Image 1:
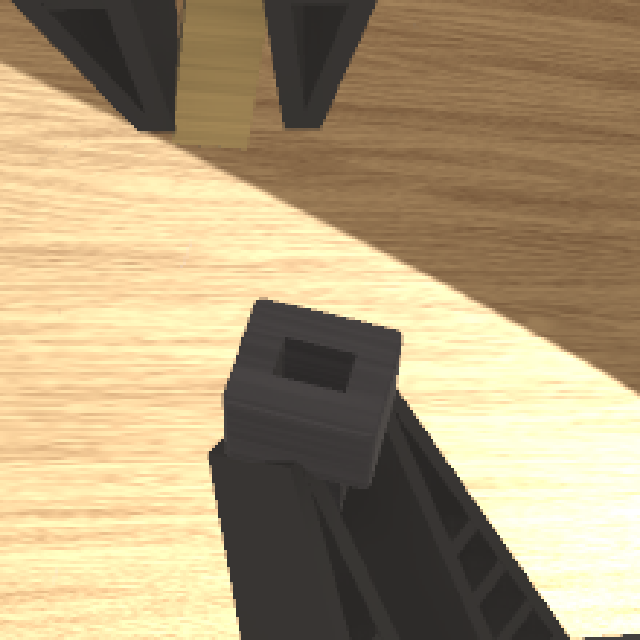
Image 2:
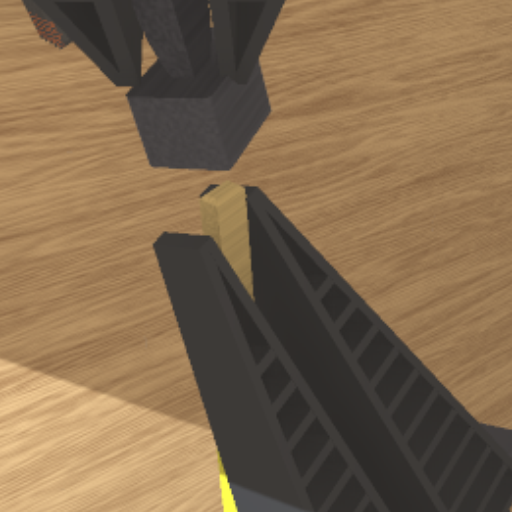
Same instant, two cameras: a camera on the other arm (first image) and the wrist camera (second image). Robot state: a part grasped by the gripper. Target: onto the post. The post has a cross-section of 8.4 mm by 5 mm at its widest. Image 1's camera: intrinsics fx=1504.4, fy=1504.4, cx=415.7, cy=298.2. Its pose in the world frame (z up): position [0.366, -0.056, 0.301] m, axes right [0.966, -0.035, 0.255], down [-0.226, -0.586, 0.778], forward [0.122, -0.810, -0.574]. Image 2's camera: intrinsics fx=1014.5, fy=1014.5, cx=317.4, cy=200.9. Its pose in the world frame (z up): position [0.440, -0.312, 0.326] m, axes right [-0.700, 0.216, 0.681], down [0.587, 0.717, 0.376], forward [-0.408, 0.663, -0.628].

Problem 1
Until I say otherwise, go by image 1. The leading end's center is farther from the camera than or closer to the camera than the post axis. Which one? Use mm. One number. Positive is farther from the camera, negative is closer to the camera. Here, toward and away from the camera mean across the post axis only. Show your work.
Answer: Image 1: leading end at [314, 364], post at [208, 137]
Image 2: leading end at [212, 138], post at [221, 189]
Let g be the gap along the axis, d the offset away from image 1's camera, and s the offset to the right in image 1
s ≈ 16.8 mm
In image 1 it looks 25.5 mm out along the axis: 0.72 g - 0.69 d + 0.05 s = 25.5
In image 2 it looks 9.0 mm out along the axis: 0.84 g + 0.32 d - 0.44 s = 9.0
Solving: g = 23.7 mm, d = -11.0 mm
So: -11.0
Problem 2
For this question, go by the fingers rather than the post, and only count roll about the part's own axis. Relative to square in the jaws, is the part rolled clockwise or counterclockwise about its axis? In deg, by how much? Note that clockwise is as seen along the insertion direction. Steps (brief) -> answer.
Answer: Across its leading end, its midline runs from [238, 346] to [391, 382]
Square in the fingers, that would run from [252, 323] to [378, 406]
So it's rolled about 22° clockwise
So: 22 degrees clockwise
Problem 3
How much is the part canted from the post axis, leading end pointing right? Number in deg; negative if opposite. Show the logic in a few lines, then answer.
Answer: Leading end at [314, 364]
20 mm back along its center line: [310, 442]
If it were straight, that would be at [293, 457]
The difference has a component of 15.1 px right
At about 7.57 px/mm, that's 15.1 / 7.57 = 2.0 mm
Its tail end leans asin(2.0 / 20) = 6° that way, so its leading end points left
So: -6
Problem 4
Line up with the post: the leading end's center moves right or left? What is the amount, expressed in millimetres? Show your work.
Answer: Leading end at [314, 364], post at [208, 137]
Gap along the axis ≈ 23.7 mm
Pushed straight on, it lands at [345, 233]
Its miss has a component of 151.5 px right
Scale that way ≈ 8.99 px/mm
Offset = 151.5 / 8.99 = 16.9 mm
So: 16.9 mm left
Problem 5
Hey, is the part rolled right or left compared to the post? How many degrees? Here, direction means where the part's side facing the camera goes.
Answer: 17 degrees left
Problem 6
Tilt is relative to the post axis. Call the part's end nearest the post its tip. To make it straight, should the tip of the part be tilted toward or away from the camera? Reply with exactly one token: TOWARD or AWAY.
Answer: AWAY
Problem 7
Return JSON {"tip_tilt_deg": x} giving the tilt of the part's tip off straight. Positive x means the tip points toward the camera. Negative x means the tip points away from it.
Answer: {"tip_tilt_deg": 8}
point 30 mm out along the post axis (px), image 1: [187, 306]
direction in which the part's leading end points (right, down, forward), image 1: [0.08, -0.55, -0.83]
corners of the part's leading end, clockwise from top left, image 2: [195, 107], [273, 109], [230, 172], [147, 168]
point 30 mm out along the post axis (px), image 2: [209, 54]
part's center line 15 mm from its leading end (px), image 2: [189, 62]
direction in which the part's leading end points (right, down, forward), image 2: [0.19, 0.80, 0.57]
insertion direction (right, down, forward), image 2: [0.02, 0.83, 0.56]
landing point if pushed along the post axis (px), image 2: [222, 248]
